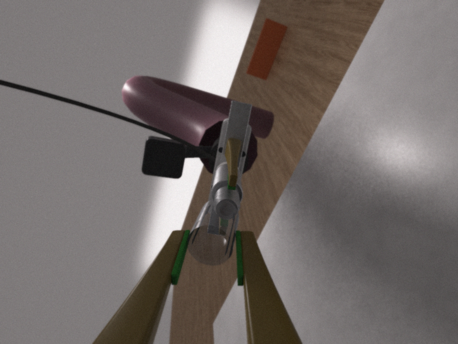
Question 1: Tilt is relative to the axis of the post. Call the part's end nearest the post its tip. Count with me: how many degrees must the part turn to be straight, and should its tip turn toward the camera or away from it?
7 degrees, away from the camera.
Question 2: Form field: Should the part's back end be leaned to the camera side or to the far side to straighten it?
The back end should be leaned 7° to the camera side.
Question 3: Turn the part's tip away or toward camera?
away
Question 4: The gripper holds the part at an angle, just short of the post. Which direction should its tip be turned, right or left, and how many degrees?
Left, 7 degrees
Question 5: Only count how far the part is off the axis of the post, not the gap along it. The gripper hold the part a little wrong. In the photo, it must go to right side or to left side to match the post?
Right side
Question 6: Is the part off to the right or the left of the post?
It's off to the left.
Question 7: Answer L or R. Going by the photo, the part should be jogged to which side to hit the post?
R
